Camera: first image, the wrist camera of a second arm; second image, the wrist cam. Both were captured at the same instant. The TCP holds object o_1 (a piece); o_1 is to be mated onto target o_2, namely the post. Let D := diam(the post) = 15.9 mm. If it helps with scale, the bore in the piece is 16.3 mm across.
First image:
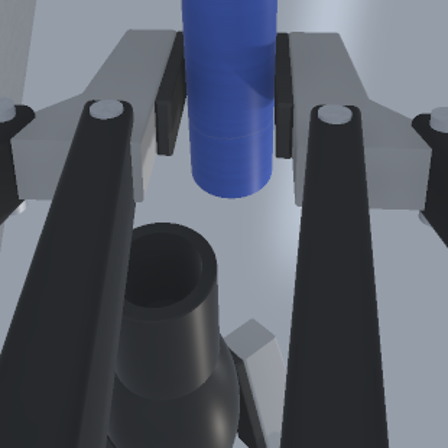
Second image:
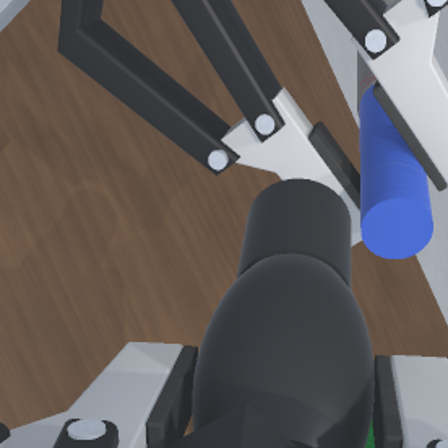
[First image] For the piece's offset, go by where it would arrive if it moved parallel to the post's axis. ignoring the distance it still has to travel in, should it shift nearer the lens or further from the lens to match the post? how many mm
further from the lens, 16.0 mm
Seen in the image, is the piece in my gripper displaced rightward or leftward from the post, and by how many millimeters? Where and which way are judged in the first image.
Leftward, 15.1 mm
